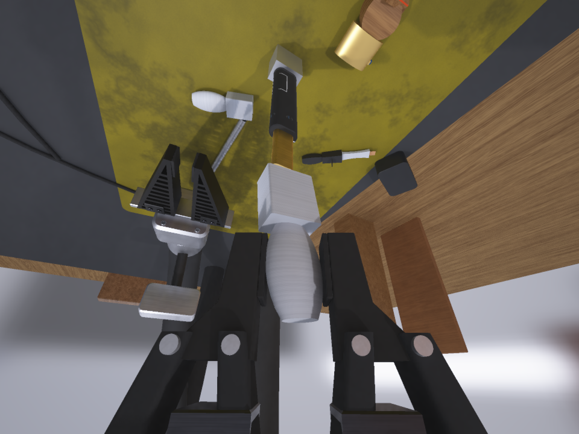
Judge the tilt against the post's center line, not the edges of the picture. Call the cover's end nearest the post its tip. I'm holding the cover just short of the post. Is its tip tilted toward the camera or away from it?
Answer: Away from the camera.
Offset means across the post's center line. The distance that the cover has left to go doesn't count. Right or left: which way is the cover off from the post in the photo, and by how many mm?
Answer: Right, 1.2 mm
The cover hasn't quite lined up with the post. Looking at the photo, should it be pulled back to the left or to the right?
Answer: It should be pulled back to the left.
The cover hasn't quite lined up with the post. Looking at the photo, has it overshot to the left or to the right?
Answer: It has overshot to the right.
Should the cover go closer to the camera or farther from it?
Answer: Farther
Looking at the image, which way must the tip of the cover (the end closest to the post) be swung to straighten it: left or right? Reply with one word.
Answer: right
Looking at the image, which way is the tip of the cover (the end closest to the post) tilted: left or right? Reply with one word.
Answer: left
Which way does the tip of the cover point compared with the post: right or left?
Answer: Left
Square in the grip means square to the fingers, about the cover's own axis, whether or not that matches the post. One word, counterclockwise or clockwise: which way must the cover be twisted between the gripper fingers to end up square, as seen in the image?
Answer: counterclockwise
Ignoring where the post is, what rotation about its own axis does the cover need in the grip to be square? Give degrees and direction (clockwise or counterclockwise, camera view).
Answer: 28° counterclockwise
